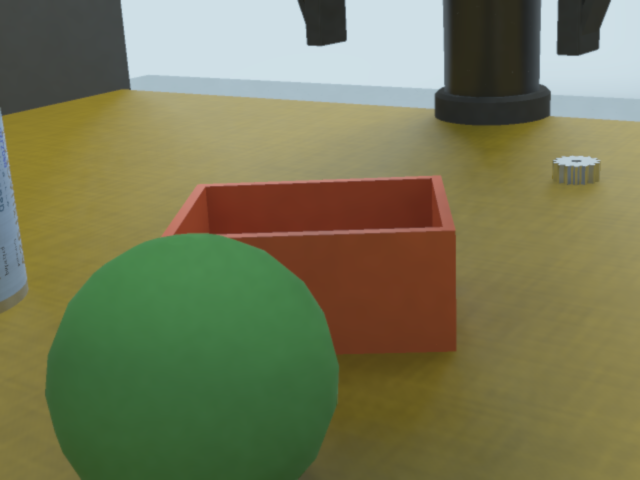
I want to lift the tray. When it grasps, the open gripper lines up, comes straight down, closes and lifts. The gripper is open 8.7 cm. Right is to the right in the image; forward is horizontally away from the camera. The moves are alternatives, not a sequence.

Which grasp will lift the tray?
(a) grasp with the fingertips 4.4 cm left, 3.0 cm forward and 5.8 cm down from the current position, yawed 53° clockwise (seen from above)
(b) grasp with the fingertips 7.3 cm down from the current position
(b)

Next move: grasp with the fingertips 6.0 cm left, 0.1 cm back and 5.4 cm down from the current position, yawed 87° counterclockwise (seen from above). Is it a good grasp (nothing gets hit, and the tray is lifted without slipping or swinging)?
No

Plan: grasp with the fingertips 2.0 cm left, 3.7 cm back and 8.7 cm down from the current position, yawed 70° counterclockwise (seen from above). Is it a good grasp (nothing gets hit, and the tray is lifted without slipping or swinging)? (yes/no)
no

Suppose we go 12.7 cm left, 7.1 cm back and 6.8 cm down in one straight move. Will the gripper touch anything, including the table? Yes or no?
Yes

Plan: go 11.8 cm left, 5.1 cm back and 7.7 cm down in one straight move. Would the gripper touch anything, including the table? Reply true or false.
true

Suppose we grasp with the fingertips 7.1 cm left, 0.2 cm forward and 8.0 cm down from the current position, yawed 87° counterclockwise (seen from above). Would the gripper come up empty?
No

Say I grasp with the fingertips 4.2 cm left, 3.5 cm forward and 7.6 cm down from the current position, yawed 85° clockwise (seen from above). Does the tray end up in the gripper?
No.

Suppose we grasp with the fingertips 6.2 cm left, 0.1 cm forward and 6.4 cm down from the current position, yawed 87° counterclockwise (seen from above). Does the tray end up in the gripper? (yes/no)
yes

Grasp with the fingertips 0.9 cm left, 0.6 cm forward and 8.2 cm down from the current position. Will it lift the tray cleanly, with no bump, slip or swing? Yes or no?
Yes

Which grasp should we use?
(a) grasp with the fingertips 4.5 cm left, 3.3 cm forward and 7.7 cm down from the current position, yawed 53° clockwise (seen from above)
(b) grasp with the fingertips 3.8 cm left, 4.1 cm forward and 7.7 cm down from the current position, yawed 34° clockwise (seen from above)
(a)

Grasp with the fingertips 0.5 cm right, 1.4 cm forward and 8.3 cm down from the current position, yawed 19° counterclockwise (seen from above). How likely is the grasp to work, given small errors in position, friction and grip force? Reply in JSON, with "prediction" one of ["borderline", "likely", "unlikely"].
{"prediction": "likely"}
